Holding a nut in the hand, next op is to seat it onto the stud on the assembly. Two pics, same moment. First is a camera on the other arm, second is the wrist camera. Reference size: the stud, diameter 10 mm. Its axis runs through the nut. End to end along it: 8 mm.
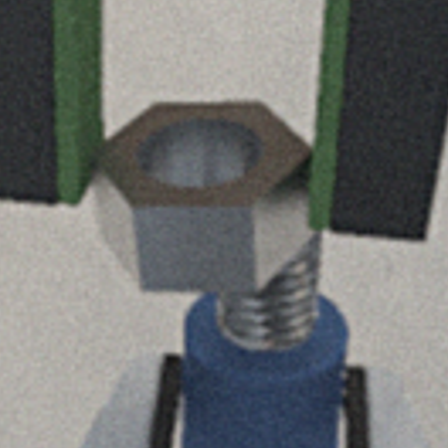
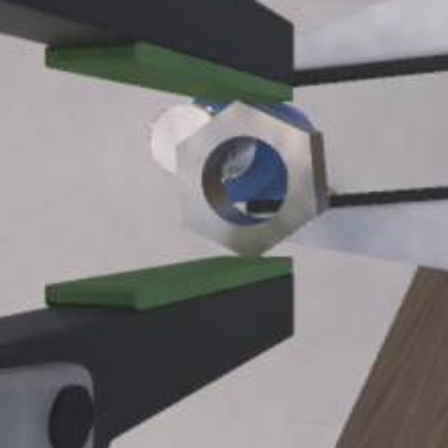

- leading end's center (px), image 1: [207, 235]
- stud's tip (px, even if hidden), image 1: [273, 183]
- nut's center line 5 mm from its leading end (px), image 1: [202, 186]
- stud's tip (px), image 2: [183, 140]
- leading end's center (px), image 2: [262, 175]
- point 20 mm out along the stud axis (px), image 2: [117, 131]
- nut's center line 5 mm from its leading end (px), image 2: [252, 178]
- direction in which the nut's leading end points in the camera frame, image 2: [0.22, -0.08, 0.97]
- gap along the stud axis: 0.9 mm
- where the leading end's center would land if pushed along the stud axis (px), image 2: [264, 176]
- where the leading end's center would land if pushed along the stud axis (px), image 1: [206, 244]
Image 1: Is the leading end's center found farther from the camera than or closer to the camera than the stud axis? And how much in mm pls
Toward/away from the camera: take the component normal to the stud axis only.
closer, 10.1 mm
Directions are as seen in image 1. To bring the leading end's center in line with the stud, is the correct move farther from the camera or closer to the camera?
farther
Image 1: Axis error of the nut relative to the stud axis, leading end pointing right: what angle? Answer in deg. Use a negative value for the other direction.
4.8
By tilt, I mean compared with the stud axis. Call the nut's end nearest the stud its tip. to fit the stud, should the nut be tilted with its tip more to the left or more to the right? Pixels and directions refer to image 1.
left
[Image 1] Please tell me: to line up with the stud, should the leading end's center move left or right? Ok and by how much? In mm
right, 5.7 mm
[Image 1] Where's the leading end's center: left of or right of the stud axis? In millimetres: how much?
left, 5.7 mm
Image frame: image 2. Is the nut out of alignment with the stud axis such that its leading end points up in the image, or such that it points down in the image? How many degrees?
up, 4.4 degrees
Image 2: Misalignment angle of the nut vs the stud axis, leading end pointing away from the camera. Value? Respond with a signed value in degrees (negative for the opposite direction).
2.2
